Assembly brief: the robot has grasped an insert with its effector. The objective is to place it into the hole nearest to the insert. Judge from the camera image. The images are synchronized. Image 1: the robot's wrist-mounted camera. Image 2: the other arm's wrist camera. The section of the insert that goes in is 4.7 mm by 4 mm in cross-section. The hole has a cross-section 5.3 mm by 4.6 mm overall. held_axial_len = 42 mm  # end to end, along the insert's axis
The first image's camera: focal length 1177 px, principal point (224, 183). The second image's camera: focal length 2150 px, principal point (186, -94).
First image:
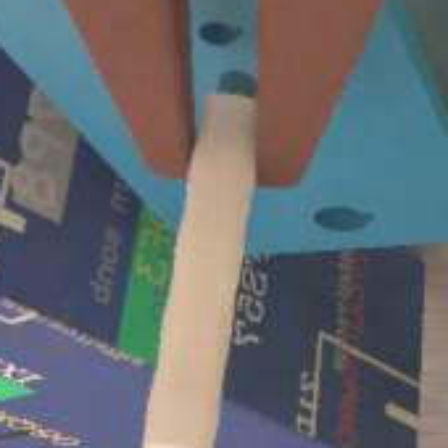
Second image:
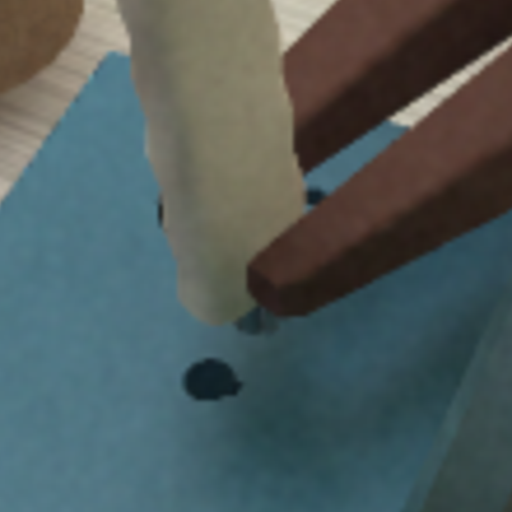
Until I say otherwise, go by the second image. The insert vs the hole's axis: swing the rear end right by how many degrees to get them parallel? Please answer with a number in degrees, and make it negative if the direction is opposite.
2
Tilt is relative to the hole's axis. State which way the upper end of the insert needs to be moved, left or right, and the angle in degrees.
Right, 2 degrees
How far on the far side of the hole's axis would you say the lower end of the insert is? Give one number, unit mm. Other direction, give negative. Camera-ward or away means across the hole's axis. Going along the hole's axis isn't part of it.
-0.7
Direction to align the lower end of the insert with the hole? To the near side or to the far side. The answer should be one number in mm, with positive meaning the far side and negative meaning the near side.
0.7
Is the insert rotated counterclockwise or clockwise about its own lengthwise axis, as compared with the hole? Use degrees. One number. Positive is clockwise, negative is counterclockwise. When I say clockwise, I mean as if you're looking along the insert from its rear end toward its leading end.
26
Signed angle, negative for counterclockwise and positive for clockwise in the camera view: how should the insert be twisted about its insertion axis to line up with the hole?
-26°
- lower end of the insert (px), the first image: (237, 80)
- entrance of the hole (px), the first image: (217, 34)
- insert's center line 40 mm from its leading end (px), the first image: (179, 437)
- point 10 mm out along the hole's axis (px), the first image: (206, 106)
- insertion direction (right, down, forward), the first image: [0.12, -0.87, 0.48]
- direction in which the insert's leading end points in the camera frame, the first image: [0.14, -0.88, 0.45]
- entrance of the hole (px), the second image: (208, 379)
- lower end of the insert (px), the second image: (253, 316)
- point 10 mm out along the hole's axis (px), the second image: (197, 302)
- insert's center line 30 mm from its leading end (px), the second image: (206, 55)
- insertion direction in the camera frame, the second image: [0.10, 0.78, 0.62]
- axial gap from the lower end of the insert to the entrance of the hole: 8.2 mm
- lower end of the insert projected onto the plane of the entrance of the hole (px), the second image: (261, 379)
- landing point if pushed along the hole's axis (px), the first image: (246, 20)
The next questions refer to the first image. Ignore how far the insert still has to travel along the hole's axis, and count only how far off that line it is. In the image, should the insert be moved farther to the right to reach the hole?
No
